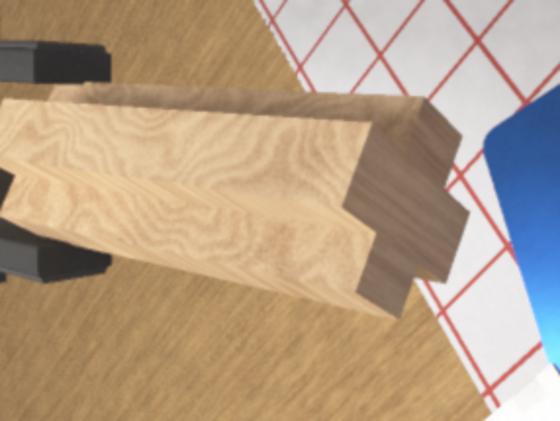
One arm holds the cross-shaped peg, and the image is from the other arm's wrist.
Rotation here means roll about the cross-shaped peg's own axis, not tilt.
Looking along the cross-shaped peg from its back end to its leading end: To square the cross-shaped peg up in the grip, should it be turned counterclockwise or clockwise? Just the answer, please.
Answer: Clockwise
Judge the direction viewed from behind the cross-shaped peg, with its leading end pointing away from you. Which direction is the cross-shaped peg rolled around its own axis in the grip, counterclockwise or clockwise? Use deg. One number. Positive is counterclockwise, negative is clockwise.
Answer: 28
